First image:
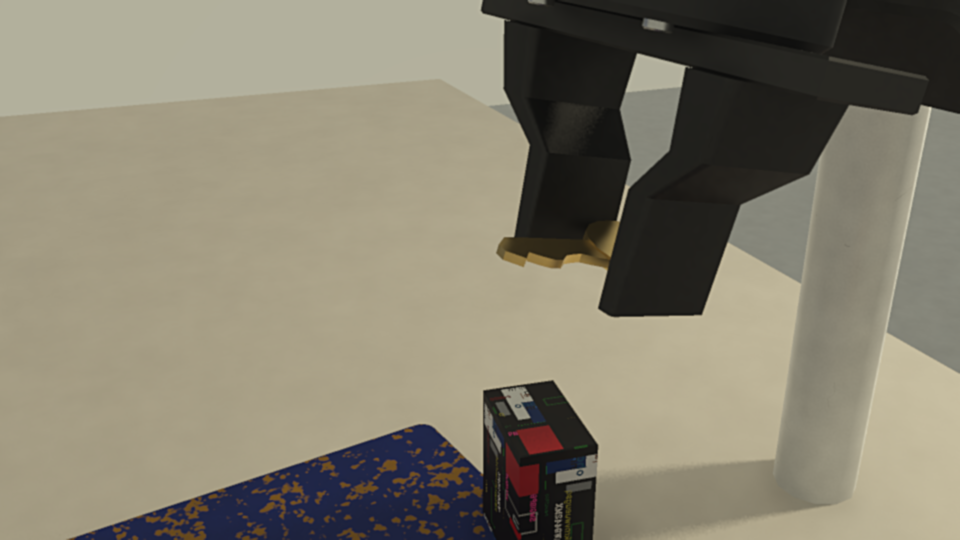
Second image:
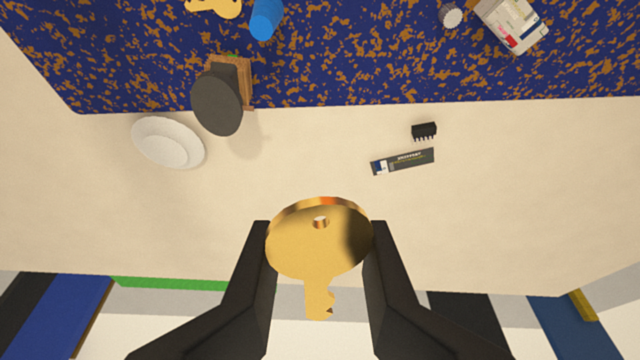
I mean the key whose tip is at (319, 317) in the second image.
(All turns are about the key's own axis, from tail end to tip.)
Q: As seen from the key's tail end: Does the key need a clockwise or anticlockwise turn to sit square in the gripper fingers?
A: Clockwise

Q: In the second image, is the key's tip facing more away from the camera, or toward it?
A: Away
